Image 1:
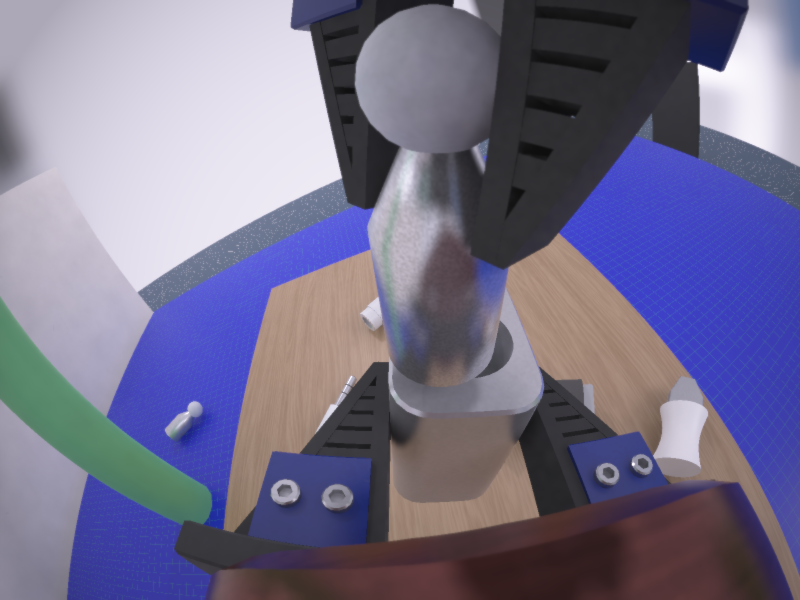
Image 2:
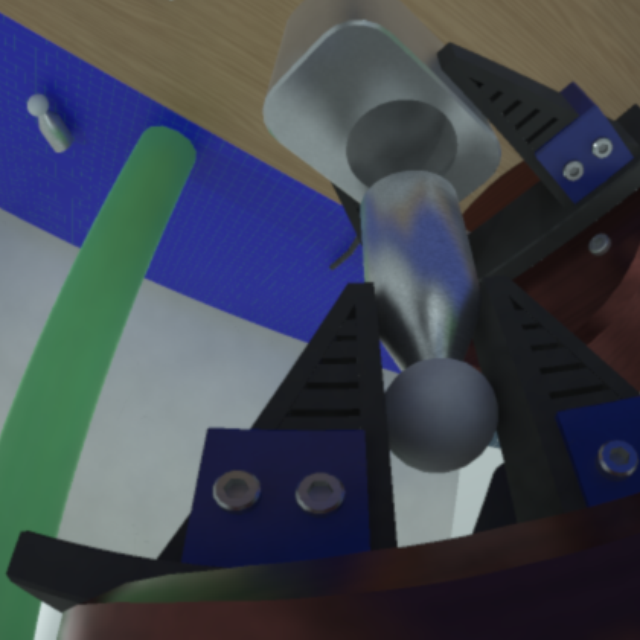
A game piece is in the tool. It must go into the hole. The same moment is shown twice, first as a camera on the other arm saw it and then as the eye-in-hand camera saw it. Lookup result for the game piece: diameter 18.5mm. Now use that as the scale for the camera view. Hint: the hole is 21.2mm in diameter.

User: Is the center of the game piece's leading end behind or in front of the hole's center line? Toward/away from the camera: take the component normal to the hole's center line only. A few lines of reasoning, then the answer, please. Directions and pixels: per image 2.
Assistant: Image 2: leading end at (408, 205), hole at (402, 150)
Image 1: leading end at (440, 343), hole at (462, 337)
Let g be the gap along the axis, d the offset away from image 2's camera, and s the offset to the right in image 2
s ≈ -0.8 mm
In image 2 it looks 10.5 mm out along the axis: 0.54 g + 0.84 d + 0.01 s = 10.5
In image 1 it looks -1.6 mm out along the axis: 0.73 g - 0.65 d - 0.22 s = -1.6
Solving: g = 5.5 mm, d = 9.0 mm
=> behind

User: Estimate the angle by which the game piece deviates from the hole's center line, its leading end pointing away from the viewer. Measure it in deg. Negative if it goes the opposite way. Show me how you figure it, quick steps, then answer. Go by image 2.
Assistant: If it were straight, the game piece would be seen about 39° from end-on
It's seen about 46° from end-on
Its back end leans 46 - 39 = 7° away from the viewer, so its leading end points toward the viewer
=> -7
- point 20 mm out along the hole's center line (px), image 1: (476, 250)
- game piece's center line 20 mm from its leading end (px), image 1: (441, 246)
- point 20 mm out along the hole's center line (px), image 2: (416, 218)
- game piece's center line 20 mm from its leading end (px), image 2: (422, 292)
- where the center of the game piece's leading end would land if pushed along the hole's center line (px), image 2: (405, 188)
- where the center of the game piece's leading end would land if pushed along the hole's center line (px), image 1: (438, 364)

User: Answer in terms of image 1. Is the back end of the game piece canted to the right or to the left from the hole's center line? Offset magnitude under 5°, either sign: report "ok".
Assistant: ok
